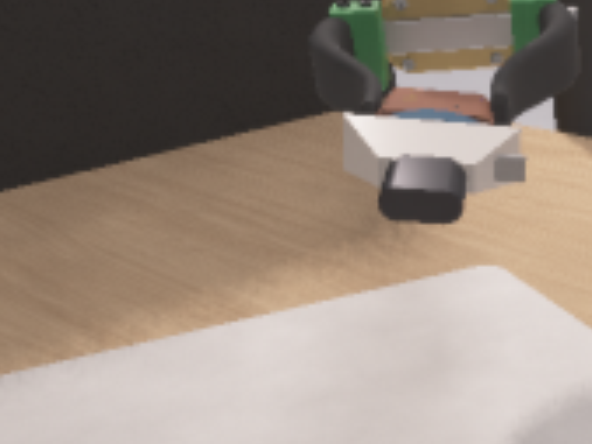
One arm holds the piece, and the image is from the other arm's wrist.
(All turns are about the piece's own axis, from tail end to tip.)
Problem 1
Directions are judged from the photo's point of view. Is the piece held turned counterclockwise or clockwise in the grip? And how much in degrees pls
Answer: clockwise, 9 degrees
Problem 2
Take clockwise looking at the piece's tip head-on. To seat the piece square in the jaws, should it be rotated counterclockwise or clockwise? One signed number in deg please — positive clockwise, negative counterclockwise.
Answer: -9
